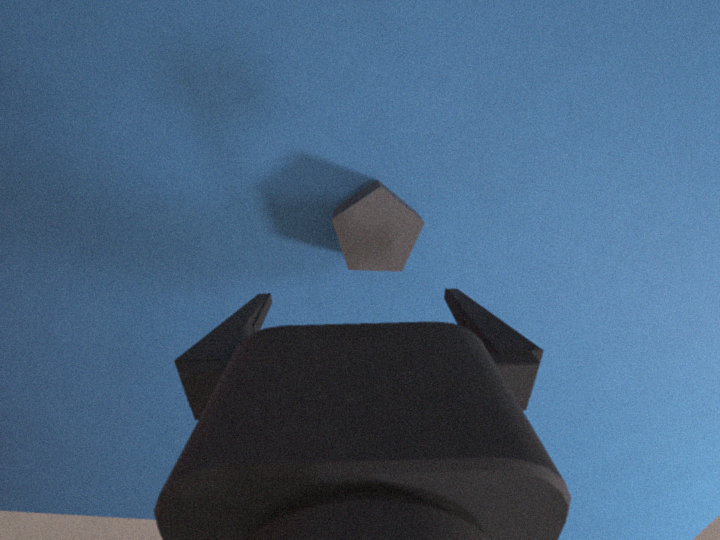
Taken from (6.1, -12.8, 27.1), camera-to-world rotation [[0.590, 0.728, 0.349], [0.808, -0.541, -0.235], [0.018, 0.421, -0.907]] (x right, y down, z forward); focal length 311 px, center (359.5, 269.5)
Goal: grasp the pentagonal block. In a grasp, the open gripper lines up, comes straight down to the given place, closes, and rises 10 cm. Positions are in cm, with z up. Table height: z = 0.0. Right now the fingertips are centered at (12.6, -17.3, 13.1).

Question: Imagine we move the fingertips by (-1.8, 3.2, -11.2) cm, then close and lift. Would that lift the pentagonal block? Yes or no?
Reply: No

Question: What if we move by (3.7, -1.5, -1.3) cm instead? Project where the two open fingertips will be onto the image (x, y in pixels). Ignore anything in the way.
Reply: (300, 342) and (446, 338)

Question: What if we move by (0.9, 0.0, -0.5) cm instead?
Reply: (284, 304) and (449, 300)

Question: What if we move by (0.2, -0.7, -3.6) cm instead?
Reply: (279, 276) and (421, 272)

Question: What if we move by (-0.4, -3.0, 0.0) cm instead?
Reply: (224, 321) and (391, 316)

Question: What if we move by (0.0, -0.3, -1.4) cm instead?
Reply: (273, 288) and (432, 284)

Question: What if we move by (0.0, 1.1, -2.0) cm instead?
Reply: (294, 270) and (451, 266)

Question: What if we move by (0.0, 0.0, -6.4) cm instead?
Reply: (293, 252) and (420, 248)

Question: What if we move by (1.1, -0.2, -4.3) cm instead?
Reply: (297, 278) and (433, 274)
